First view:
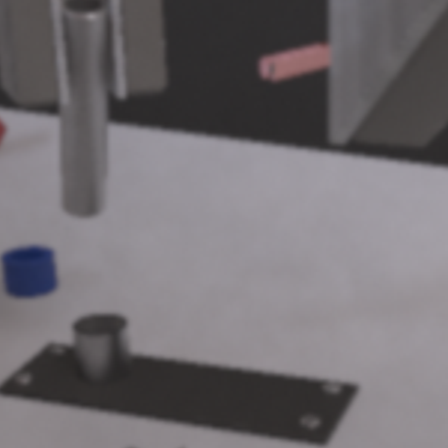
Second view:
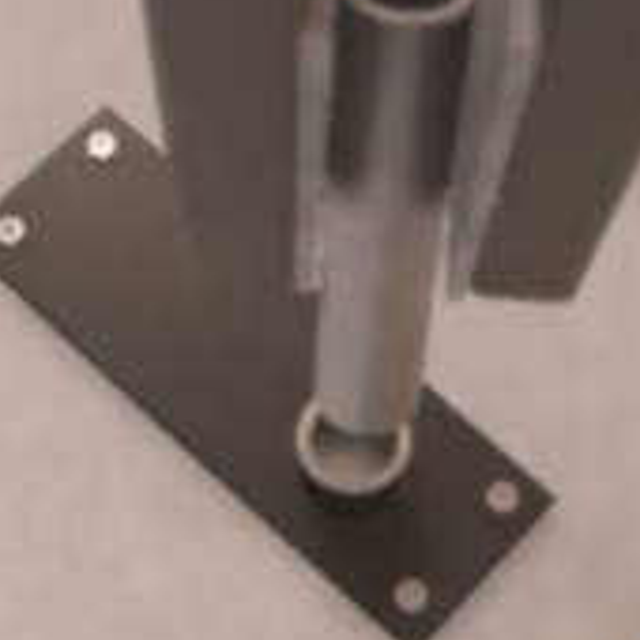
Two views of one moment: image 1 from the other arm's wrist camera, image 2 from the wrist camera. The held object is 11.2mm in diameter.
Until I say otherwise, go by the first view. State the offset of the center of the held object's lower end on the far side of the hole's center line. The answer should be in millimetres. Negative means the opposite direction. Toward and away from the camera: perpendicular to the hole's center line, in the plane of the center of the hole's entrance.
+4.2
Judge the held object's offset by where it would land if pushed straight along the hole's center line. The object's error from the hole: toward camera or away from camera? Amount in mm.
Away from camera, 4.2 mm.
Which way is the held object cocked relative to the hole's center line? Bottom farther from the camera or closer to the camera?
Farther
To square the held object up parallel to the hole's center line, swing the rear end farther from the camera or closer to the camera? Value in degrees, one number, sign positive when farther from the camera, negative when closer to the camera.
+19
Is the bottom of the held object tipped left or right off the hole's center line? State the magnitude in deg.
Left, 4 degrees
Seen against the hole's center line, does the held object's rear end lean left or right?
Right
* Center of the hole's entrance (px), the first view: (100, 324)
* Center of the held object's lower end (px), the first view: (83, 204)
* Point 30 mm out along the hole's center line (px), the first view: (90, 212)
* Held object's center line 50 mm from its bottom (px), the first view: (83, 18)
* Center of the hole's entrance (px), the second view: (354, 437)
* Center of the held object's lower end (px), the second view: (367, 392)
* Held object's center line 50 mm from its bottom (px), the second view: (405, 14)
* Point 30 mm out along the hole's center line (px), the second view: (364, 356)
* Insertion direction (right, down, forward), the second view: [-0.15, 0.19, 0.97]
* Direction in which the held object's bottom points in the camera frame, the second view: [-0.15, 0.51, 0.85]
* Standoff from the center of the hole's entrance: 30.8 mm
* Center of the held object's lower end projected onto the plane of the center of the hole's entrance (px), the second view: (356, 471)
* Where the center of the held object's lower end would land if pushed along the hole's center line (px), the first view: (94, 318)
